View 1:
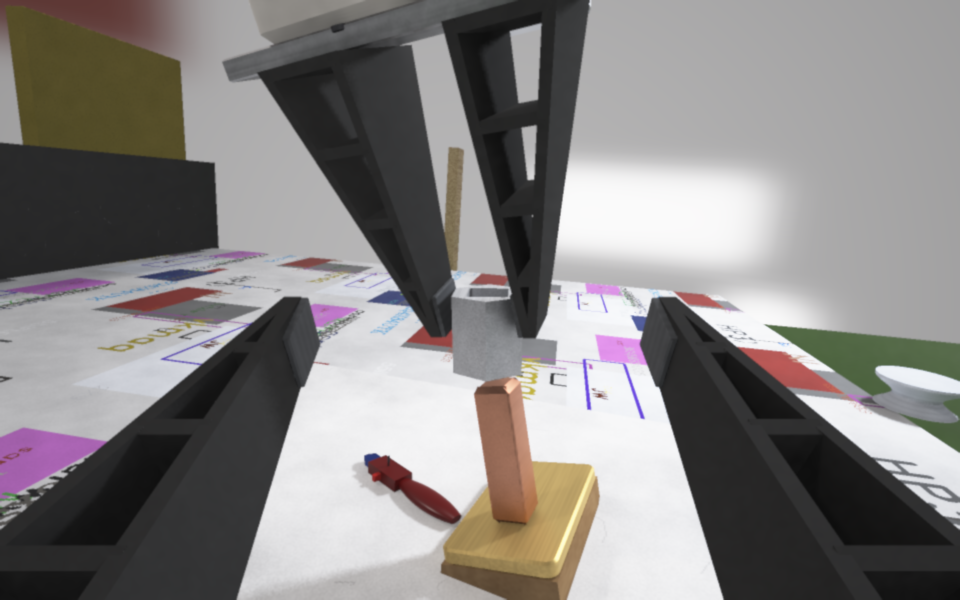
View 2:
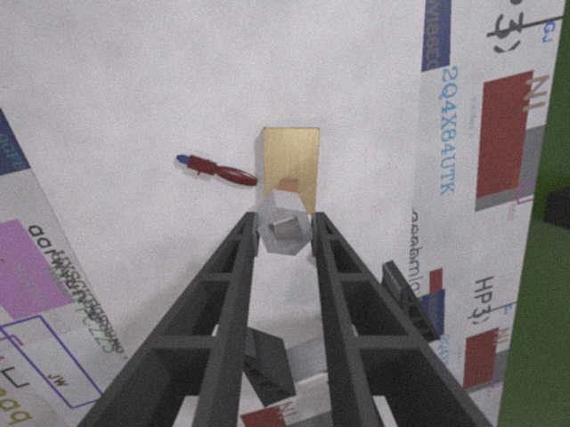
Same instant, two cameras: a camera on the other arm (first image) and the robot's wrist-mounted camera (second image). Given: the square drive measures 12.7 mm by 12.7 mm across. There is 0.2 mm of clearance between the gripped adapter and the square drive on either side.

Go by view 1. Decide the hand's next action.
Swing the gripped adapter's back end 8.0° to the left and 6.6° further from the camera, pivoting on its leading end. Roll it 19.0° clockwise, as seen from its back end. Move the gripped adapter 2.0 mm to the right and 0.7 mm nearer to the camera. Then guide it straight on.
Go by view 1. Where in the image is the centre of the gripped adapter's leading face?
[488, 367]
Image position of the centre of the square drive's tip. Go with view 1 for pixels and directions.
[496, 381]
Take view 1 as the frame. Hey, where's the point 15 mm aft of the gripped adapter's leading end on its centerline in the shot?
[488, 324]
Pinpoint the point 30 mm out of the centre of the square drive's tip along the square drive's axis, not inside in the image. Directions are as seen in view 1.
[483, 293]
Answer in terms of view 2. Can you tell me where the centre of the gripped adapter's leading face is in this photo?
[281, 210]
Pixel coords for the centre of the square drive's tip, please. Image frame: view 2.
[285, 207]
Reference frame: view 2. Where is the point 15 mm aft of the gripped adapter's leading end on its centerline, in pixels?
[283, 222]
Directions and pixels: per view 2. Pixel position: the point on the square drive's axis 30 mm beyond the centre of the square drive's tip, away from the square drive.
[281, 229]
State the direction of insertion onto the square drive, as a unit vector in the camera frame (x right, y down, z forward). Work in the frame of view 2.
[0.07, -0.34, 0.94]
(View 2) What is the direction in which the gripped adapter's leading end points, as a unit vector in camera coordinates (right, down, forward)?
[-0.11, -0.38, 0.92]
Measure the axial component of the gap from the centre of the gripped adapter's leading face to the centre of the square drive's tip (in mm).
5.2
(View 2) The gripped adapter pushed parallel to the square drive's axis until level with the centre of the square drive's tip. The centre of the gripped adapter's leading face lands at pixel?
[281, 207]
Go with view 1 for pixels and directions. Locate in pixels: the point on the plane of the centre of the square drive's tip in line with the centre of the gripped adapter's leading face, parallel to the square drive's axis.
[490, 382]
